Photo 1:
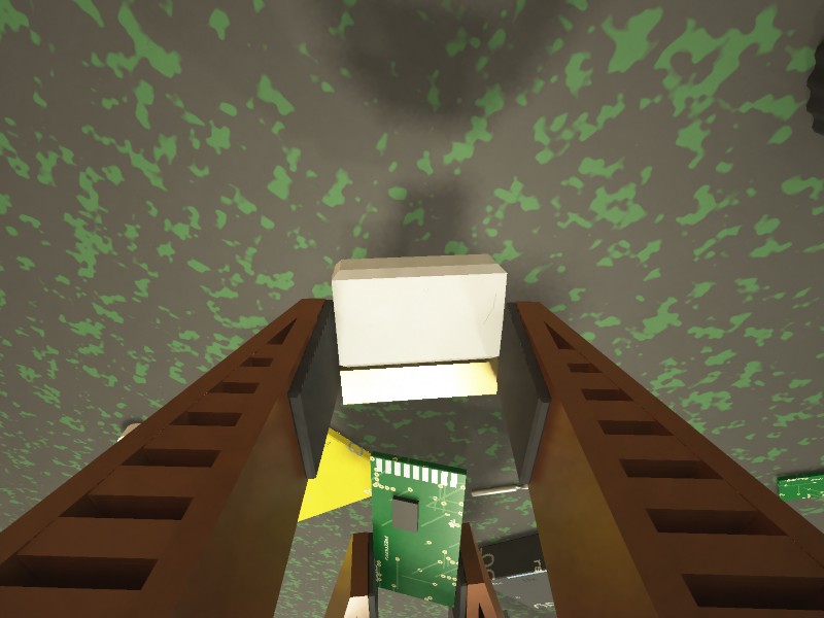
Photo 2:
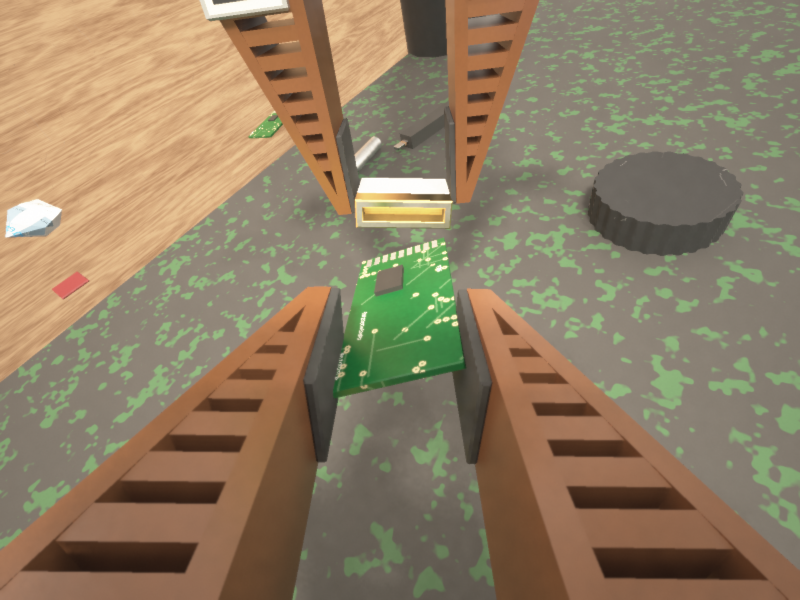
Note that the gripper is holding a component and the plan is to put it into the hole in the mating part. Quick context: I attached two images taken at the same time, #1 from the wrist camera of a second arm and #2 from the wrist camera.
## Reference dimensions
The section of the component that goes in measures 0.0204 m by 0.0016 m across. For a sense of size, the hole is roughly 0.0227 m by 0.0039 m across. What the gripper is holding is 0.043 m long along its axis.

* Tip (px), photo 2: (403, 252)
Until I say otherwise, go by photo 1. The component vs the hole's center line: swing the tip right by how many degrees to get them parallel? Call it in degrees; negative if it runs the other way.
-2
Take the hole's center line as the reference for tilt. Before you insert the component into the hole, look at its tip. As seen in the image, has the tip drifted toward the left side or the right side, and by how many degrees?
The right side, 2 degrees
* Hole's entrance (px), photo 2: (403, 215)
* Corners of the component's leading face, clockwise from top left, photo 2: (362, 261), (443, 237), (445, 243), (364, 267)
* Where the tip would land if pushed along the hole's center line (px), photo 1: (417, 381)
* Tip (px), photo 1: (417, 462)
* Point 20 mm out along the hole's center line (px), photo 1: (419, 469)
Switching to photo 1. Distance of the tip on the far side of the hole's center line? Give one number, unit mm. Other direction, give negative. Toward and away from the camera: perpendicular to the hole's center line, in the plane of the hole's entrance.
2
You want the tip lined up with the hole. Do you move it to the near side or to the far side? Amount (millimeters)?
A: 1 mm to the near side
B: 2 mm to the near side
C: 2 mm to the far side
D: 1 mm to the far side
B
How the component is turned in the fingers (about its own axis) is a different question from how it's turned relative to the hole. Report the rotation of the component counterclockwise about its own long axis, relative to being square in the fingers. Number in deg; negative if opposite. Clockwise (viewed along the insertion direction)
20
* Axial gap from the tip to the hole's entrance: 20 mm
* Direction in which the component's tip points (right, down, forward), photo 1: [0.02, -0.92, -0.40]
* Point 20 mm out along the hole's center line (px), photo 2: (403, 244)
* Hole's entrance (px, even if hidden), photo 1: (418, 387)
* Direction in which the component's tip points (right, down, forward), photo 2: [0.03, -0.53, 0.85]
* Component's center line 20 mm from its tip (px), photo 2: (400, 296)
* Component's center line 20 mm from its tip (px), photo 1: (415, 529)
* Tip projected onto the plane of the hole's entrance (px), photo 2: (403, 222)
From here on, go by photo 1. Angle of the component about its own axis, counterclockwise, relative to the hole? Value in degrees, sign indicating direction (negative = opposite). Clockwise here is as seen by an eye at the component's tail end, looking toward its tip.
20
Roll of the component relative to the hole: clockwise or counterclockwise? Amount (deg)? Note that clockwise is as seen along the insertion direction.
20° counterclockwise
